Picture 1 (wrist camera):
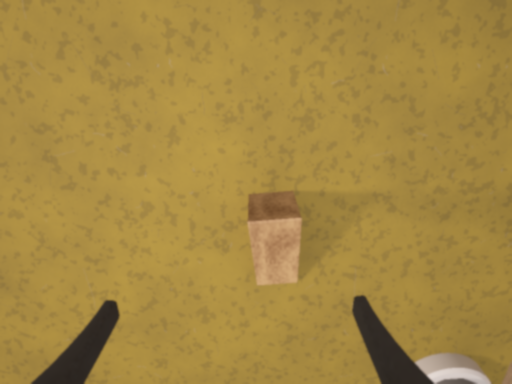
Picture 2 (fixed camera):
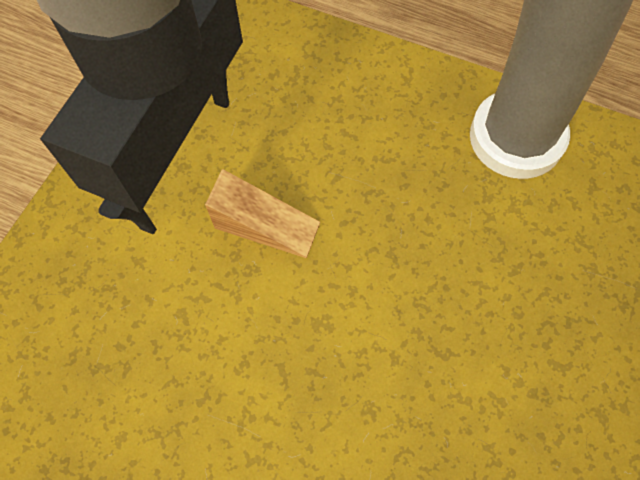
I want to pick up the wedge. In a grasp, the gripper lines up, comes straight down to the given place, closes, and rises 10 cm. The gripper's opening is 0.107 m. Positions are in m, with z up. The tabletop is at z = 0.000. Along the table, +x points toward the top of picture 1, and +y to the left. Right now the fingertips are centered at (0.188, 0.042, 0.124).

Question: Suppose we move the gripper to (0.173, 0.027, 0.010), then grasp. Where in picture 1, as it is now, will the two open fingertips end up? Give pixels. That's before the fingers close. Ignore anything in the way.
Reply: (194, 220) and (327, 217)

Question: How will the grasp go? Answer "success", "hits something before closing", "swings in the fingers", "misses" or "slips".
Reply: success

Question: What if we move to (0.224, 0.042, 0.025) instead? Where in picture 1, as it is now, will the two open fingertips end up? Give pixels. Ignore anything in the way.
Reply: (165, 165) and (317, 162)

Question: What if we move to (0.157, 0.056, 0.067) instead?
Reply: (137, 283) and (299, 280)

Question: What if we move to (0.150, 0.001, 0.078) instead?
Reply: (220, 303) and (389, 300)

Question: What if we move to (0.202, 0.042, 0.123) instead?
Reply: (114, 280) and (355, 276)

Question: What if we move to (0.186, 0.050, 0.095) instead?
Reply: (124, 272) and (321, 268)

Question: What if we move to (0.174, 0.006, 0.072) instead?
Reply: (211, 265) and (382, 262)

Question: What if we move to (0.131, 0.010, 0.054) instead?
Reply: (212, 300) and (359, 297)

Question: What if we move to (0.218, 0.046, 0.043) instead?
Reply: (152, 183) and (315, 180)
